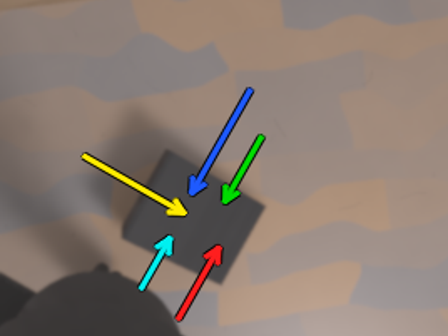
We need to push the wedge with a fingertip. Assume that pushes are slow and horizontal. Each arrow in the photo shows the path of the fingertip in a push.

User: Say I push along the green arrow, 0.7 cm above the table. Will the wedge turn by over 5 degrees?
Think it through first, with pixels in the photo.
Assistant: The push goes from [261, 137] to [224, 201].
In the photo, it goes mostly down.
The center of mass is at [181, 211].
The push's line passes right of the center of mass.
Pushing down, right of the center of mass, turns it clockwise.
Answer: Yes.
